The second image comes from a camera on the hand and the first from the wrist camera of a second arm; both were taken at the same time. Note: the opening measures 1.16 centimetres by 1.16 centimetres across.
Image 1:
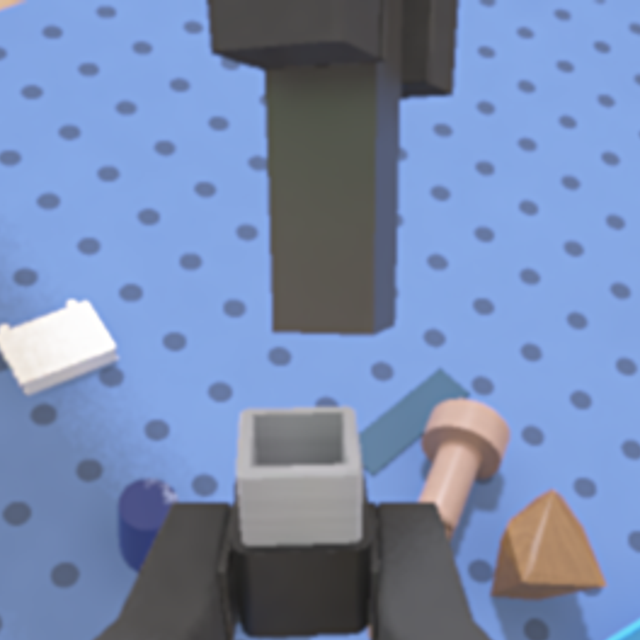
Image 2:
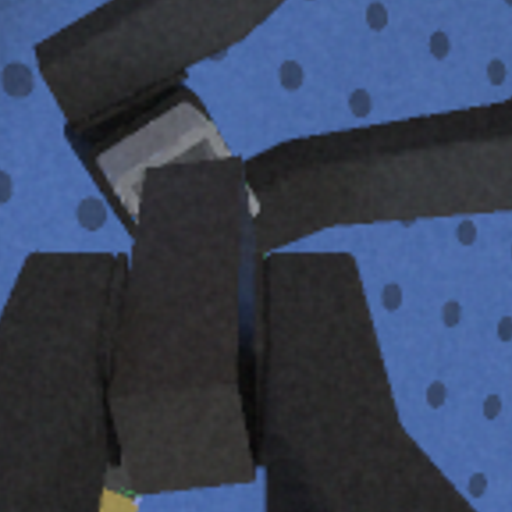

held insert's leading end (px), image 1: [336, 329]
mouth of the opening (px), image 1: [298, 438]
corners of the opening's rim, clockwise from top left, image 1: [252, 414], [342, 411], [348, 464], [250, 467]
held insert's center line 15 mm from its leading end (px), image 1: [335, 182]
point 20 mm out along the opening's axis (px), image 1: [292, 281]
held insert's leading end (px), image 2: [201, 204]
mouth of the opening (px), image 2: [190, 197]
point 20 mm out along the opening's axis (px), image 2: [237, 250]
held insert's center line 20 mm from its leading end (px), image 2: [194, 294]
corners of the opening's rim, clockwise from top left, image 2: [130, 186], [206, 137], [247, 208], [174, 256]
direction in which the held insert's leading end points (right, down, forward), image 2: [-0.02, -0.57, 0.82]
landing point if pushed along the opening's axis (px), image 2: [170, 170]
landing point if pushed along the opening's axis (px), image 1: [336, 435]
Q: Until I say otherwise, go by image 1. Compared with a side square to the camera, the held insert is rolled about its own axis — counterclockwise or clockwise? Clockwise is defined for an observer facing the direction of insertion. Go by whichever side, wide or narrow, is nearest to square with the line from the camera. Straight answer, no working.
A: clockwise
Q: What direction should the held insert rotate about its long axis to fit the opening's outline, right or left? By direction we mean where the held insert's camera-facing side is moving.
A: right
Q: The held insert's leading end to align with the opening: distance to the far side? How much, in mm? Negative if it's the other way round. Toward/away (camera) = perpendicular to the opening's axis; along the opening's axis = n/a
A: -0.5
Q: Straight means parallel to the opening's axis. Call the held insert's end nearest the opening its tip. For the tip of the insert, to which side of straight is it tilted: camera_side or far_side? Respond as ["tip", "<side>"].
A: ["tip", "camera_side"]
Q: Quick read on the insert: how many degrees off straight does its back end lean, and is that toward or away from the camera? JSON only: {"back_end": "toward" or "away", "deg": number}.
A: {"back_end": "away", "deg": 21}
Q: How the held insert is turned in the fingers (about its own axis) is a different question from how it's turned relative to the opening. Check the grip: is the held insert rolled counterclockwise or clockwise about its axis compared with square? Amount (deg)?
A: counterclockwise, 9°
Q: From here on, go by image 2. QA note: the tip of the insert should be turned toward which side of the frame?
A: Left
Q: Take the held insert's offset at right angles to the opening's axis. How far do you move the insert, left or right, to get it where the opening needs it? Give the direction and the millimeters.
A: 2.5 mm right
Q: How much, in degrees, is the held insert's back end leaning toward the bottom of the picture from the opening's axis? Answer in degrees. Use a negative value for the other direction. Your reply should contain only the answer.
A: 9
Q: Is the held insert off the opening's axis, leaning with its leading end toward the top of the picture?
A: yes
